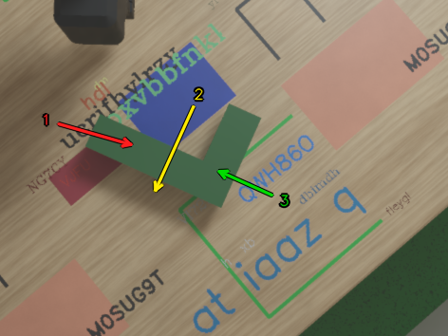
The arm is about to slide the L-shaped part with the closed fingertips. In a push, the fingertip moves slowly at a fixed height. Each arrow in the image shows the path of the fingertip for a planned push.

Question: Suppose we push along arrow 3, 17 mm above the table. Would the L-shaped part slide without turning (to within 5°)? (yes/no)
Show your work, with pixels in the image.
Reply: The push goes from (271, 195) to (219, 171).
In the image, it goes mostly left.
The center of mass is at (182, 155).
The push's line passes through the center of mass.
Pushing left, through the center of mass, slides it with almost no turn.
Answer: yes
